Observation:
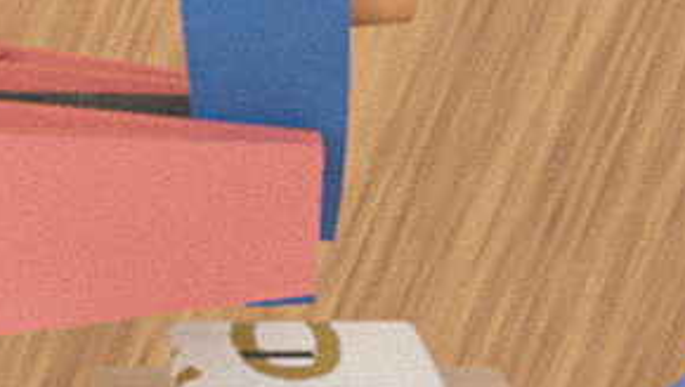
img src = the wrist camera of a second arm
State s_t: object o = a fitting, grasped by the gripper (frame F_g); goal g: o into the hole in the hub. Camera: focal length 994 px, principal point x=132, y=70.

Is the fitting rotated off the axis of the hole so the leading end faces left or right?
Right

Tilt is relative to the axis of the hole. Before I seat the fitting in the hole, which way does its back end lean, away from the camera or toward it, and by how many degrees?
Toward the camera, by 11 degrees.

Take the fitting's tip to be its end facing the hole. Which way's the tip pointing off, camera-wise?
Away from the camera.

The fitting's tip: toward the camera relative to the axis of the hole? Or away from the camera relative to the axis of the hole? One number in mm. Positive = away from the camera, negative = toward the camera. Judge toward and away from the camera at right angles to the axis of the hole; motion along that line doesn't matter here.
0

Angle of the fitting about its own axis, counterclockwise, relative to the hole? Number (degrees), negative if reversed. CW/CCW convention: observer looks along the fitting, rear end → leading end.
-4

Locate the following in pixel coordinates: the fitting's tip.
x=280, y=302

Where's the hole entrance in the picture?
x=277, y=354

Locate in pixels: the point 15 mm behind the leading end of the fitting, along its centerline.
x=272, y=160

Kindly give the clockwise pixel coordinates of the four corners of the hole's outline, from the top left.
x=240, y=350, x=313, y=350, x=315, y=358, x=241, y=358

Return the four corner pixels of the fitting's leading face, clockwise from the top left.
x=244, y=300, x=314, y=297, x=315, y=304, x=245, y=307

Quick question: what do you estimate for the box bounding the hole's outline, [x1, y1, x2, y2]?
[240, 350, 315, 358]

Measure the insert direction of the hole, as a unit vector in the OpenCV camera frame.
[0.00, 0.97, 0.25]

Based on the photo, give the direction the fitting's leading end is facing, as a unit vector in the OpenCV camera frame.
[0.11, 0.90, 0.42]

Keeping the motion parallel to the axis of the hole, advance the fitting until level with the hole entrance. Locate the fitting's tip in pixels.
x=277, y=354

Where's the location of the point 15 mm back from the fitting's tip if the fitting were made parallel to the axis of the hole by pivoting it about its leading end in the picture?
x=286, y=146
